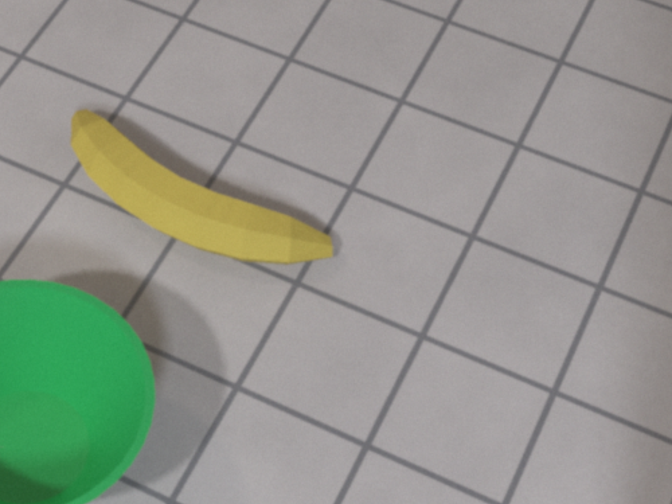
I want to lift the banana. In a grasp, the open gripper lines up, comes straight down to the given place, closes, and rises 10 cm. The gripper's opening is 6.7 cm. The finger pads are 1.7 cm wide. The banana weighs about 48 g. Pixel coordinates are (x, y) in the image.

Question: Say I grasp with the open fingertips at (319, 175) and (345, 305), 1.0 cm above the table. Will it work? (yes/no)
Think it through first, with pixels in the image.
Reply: Way in: clear.
The fingers overlap it by 0.4 cm from their tips.
They meet a corner or a slope.
That's too steep for friction to hold.
Answer: no
